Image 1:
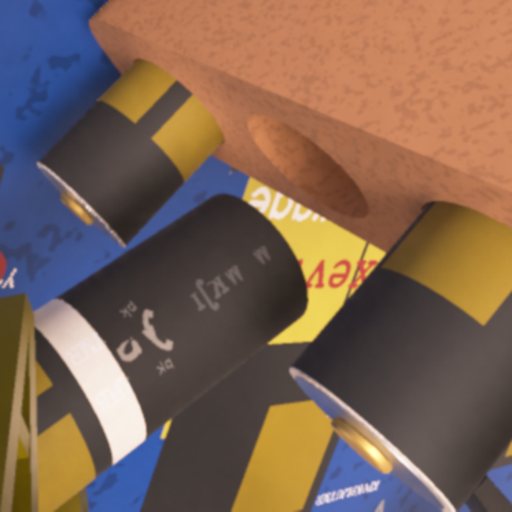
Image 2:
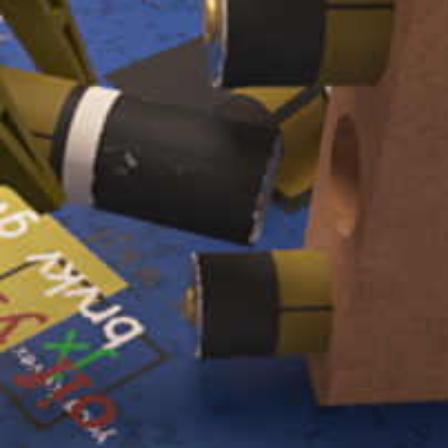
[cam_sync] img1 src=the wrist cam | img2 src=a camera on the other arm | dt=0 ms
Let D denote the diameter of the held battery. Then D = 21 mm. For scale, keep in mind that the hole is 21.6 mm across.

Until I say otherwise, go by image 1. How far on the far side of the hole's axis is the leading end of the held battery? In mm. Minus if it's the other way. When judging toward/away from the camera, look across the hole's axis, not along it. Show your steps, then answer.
Image 1: tip at (254, 256), hole at (305, 166)
Image 2: tip at (267, 189), hole at (344, 175)
Let g be the gap along the axis, d the offset away from image 1's camera, and s the offset to the right in image 1
s ≈ 3.0 mm
In image 1 it looks 14.5 mm out along the axis: 0.96 g + 0.3 d = 14.5
In image 2 it looks 2.0 mm across the axis (down is positive): 0.97 d - 0.23 s = 2.0
Solving: g = 14.2 mm, d = 2.8 mm
So: +2.8
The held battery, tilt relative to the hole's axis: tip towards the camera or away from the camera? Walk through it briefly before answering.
If it were straight, the held battery would be seen about 80° from end-on
It's seen about 62° from end-on
Its tail end leans 80 - 62 = 18° towards the camera, so its tip points away from the camera
So: away
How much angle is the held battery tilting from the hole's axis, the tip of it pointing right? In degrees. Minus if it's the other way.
+11
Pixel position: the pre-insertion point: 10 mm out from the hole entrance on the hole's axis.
(260, 216)
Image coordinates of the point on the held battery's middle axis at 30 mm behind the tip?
(87, 374)
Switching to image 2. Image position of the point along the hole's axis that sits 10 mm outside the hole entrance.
(288, 177)
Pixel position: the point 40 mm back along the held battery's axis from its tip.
(50, 137)
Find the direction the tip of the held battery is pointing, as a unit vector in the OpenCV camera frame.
[0.96, 0.25, -0.14]
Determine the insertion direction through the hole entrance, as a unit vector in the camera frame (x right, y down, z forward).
[1.00, -0.04, 0.08]
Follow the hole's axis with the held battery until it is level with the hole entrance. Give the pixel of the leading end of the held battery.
(349, 187)
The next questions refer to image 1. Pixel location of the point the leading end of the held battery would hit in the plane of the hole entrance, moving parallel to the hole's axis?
(318, 184)
